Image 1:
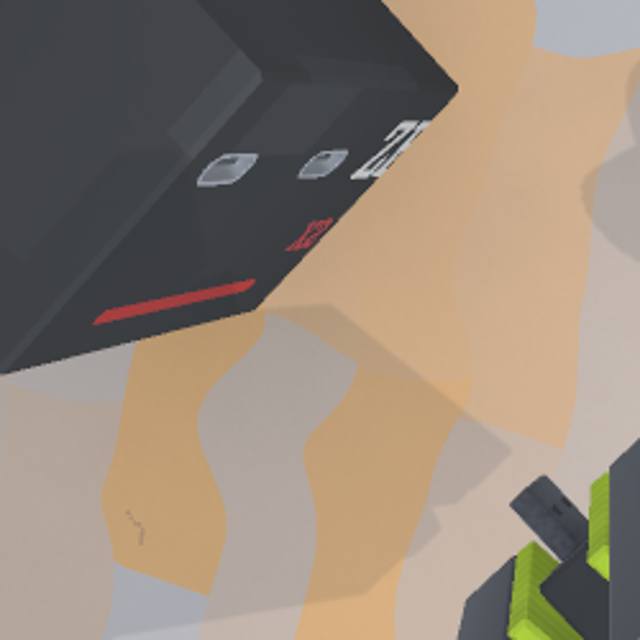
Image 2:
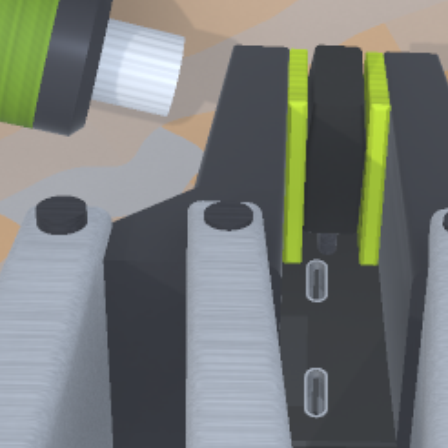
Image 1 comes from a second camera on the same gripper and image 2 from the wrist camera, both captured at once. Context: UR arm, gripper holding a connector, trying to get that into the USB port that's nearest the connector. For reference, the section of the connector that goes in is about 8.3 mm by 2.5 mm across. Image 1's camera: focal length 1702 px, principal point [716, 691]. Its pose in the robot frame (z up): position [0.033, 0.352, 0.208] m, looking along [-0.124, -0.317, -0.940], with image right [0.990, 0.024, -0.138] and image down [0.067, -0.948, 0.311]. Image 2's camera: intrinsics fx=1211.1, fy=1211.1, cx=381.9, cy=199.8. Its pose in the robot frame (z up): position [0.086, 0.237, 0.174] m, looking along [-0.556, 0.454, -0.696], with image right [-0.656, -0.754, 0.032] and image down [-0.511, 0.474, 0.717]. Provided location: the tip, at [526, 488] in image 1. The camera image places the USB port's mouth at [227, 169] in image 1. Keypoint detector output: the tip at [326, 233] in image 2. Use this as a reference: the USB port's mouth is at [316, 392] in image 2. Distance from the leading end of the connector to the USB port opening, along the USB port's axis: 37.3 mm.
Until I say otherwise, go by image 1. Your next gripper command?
It's lined up and straight, so push it straight in.
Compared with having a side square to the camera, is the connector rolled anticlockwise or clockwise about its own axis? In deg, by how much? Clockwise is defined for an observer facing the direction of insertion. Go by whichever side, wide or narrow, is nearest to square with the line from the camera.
18 degrees anticlockwise
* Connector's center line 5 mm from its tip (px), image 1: [564, 529]
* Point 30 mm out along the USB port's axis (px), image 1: [469, 428]
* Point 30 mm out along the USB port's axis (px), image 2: [324, 268]
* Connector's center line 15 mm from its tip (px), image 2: [332, 154]
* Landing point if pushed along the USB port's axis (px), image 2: [315, 391]
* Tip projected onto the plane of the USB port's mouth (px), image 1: [228, 168]
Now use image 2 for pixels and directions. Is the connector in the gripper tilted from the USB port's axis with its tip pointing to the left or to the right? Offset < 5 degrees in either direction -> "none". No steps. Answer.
none
